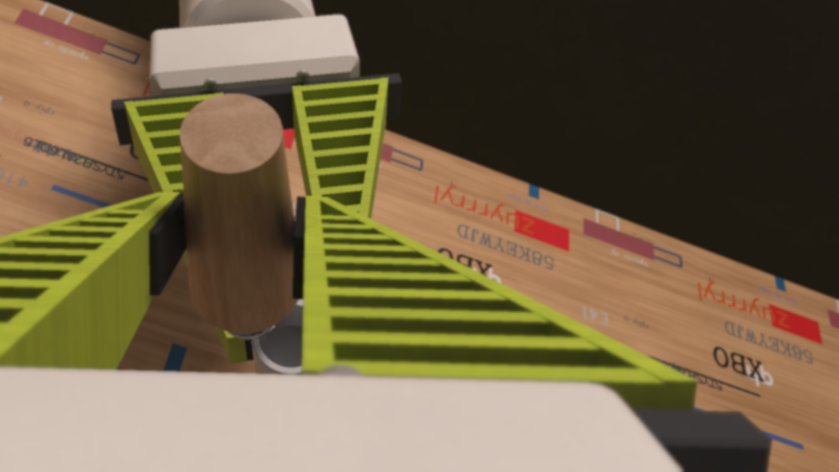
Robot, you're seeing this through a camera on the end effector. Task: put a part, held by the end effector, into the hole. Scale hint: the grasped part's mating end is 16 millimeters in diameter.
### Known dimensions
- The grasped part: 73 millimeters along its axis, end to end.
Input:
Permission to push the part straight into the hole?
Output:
No. Tilt the part's rear end 5° towards the camera, pivoting on its tip. Shift the part 10.6 mm right and 4.1 mm towards the camera. Then push it straight in.
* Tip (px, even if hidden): (248, 312)
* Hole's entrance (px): (291, 335)
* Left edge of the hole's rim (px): (258, 337)
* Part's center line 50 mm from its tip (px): (238, 203)
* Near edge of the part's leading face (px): (250, 338)
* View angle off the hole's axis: 19°
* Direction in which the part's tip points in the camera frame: [-0.02, 0.59, 0.81]
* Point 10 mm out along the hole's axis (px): (291, 321)
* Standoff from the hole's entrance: 8.2 mm
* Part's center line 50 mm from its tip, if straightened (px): (237, 222)
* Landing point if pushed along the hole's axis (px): (250, 323)
